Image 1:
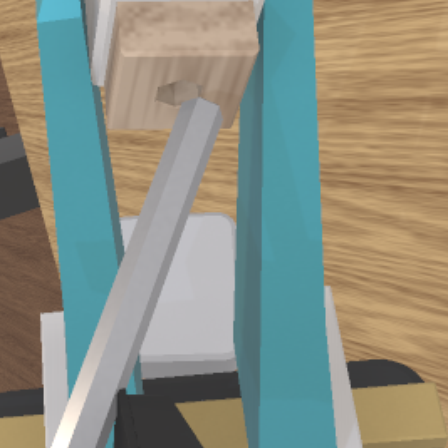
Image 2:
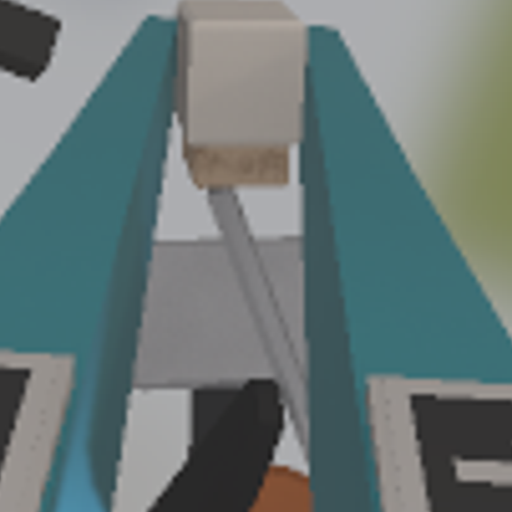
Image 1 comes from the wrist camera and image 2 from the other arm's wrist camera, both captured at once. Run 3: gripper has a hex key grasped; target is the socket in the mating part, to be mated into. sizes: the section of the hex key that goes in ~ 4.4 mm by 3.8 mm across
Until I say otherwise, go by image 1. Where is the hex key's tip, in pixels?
(203, 108)
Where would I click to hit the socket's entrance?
(179, 94)
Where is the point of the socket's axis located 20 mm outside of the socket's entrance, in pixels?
(196, 272)
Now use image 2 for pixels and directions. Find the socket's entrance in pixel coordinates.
(233, 172)
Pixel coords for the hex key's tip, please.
(218, 187)
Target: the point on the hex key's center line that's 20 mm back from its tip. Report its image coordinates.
(263, 308)
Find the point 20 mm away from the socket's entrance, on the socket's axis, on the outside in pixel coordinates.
(229, 304)
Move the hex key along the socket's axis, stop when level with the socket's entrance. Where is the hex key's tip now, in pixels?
(219, 169)
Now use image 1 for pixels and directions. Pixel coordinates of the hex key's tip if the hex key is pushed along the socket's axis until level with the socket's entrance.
(200, 85)
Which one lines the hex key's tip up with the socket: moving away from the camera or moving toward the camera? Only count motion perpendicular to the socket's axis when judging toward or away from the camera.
Away
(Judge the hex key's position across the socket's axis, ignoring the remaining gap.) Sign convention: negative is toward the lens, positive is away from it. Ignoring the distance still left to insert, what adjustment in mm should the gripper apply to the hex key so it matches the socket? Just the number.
1.1
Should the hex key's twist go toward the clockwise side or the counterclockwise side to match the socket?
clockwise
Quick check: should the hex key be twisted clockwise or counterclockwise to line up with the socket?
clockwise
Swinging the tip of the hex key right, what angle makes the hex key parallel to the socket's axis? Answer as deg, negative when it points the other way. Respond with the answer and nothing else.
-21
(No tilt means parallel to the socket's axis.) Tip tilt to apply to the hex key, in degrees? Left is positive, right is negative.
+21°
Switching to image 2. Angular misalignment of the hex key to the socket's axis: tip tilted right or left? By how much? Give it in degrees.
22° left
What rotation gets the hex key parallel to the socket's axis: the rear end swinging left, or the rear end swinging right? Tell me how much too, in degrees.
22° left
